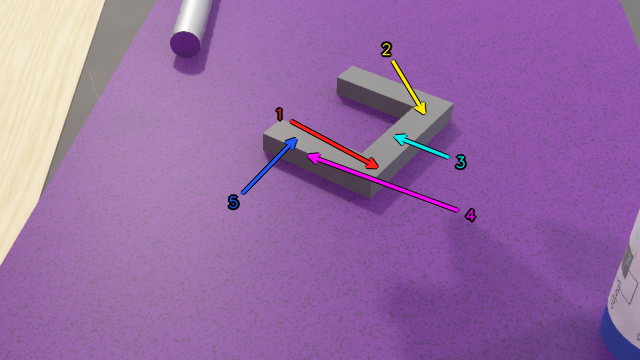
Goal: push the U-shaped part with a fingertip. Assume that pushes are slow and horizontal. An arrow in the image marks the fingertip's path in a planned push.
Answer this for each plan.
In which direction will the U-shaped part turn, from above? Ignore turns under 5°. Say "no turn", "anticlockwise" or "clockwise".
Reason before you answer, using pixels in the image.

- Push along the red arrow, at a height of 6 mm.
Center of mass: [371, 131]
Path: [291, 121] to [376, 166]
Looking along the push, its line passes 26 mm right of the center of mass.
Pushing on the right turns it counterclockwise.
Answer: anticlockwise
